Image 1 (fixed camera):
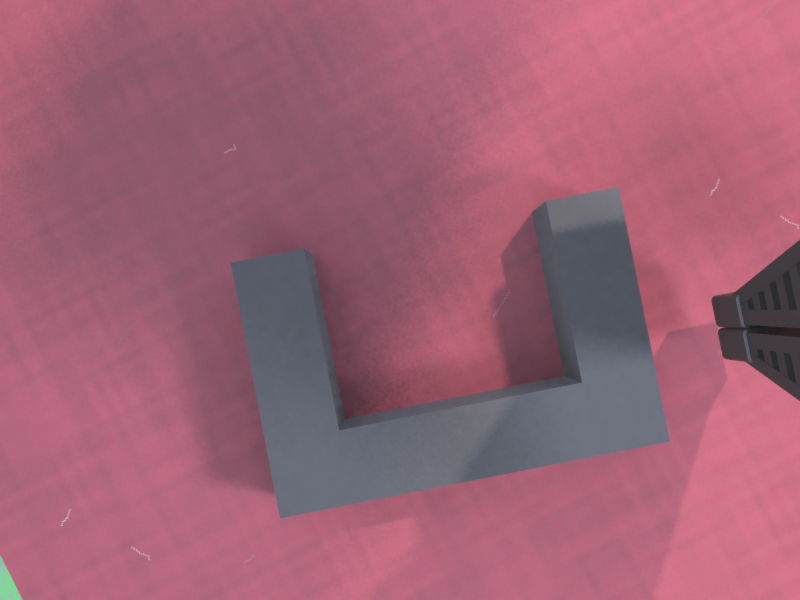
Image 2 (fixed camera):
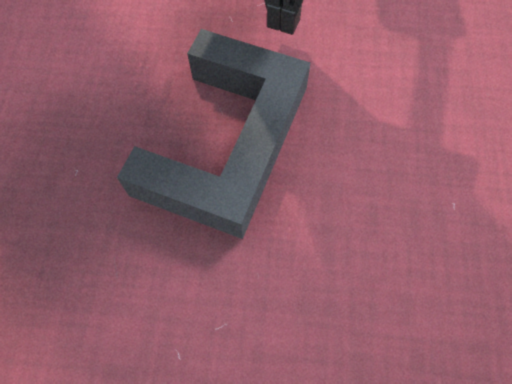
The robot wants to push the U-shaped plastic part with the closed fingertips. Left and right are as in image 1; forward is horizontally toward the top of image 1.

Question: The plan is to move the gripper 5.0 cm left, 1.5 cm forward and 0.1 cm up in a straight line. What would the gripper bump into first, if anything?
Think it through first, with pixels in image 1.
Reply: Path of the gripper's tip: (742, 323) to (532, 260)
Height above the table: 1.6 cm to 1.7 cm
After 2.1 cm, a finger hits the U-shaped plastic part at (645, 330).
Answer: The U-shaped plastic part
